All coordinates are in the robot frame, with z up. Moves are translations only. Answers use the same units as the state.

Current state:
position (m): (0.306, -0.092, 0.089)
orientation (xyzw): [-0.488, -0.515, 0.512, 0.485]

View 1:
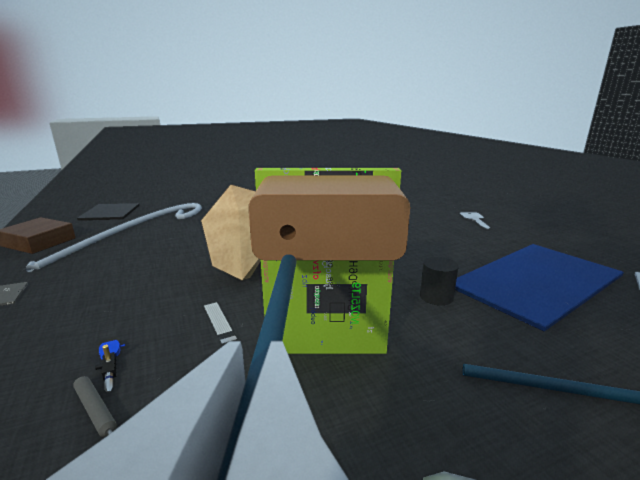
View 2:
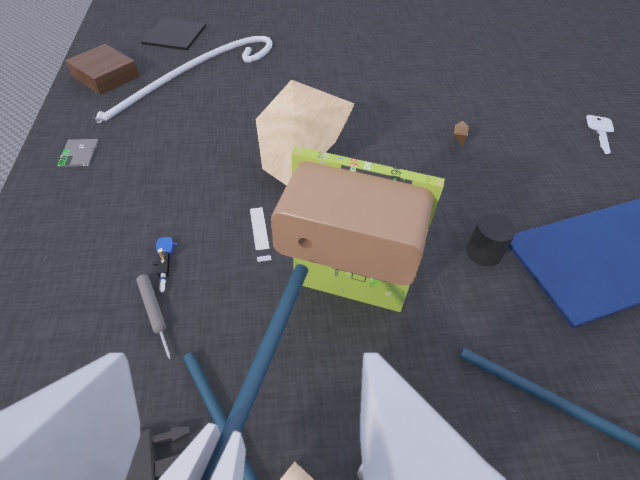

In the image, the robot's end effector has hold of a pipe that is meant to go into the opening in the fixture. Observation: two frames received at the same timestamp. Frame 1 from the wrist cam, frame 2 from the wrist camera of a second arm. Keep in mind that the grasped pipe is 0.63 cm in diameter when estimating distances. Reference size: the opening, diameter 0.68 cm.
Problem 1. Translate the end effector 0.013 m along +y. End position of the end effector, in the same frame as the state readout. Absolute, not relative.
(0.306, -0.079, 0.089)
